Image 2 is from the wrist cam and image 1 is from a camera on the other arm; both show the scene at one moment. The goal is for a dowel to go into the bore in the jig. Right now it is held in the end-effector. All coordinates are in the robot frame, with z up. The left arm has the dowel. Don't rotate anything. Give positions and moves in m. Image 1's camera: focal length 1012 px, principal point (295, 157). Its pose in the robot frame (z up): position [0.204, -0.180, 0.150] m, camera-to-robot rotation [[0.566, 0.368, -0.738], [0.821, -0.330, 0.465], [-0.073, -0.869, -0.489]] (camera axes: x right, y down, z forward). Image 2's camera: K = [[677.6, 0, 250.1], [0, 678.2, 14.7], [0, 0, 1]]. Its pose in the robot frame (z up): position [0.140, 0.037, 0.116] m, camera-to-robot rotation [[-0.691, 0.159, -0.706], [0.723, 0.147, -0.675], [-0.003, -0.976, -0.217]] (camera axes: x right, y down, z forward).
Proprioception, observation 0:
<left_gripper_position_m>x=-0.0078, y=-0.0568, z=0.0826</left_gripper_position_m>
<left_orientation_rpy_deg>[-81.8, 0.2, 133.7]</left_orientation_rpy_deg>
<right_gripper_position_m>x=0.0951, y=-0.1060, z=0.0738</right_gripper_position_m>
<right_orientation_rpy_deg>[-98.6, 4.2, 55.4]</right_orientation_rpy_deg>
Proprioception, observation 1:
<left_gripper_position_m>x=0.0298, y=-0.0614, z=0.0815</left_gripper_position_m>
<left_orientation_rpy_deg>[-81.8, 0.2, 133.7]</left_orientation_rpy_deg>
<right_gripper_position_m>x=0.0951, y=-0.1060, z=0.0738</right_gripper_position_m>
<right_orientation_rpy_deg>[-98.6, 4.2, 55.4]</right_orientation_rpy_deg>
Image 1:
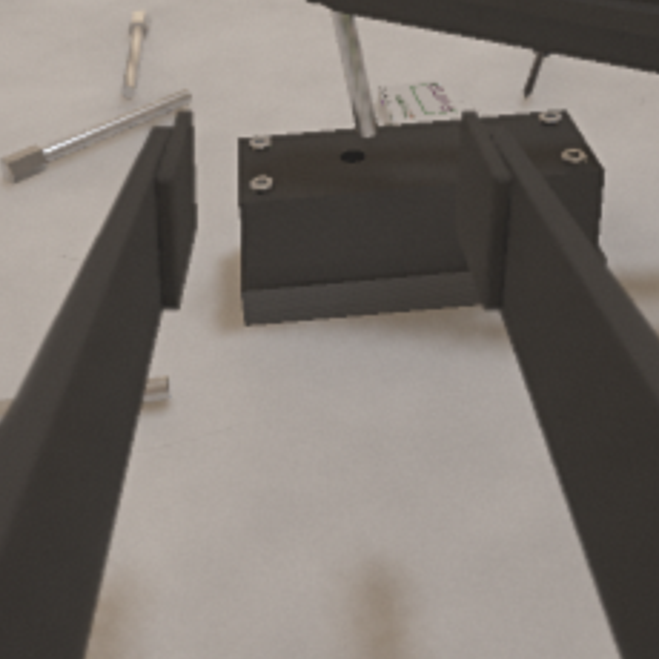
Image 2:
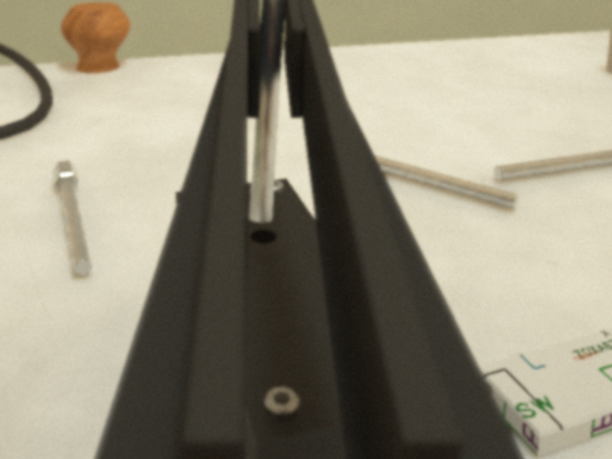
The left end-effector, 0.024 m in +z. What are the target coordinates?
x=0.0298, y=-0.0614, z=0.1055

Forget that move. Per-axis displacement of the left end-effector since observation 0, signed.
x=0.0376, y=-0.0046, z=-0.0011

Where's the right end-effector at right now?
x=0.0951, y=-0.1060, z=0.0738
